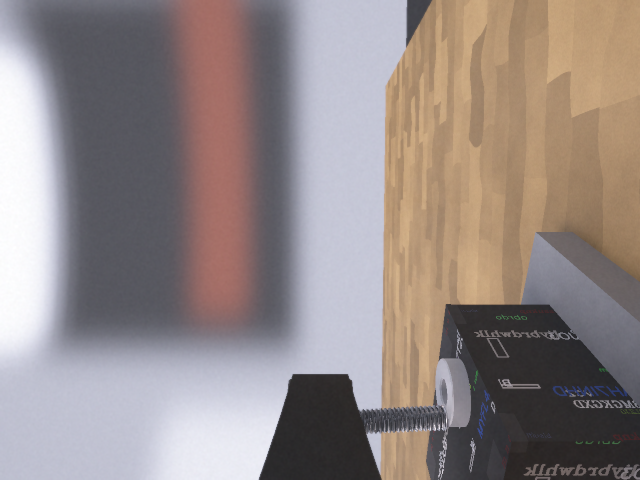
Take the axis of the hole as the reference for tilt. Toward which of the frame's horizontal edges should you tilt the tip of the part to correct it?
Toward the bottom edge

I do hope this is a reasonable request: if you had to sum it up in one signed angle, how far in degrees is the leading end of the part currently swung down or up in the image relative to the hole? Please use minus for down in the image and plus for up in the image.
+3°

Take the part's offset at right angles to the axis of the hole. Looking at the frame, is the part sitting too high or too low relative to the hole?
Too low

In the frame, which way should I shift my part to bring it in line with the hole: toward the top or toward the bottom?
top
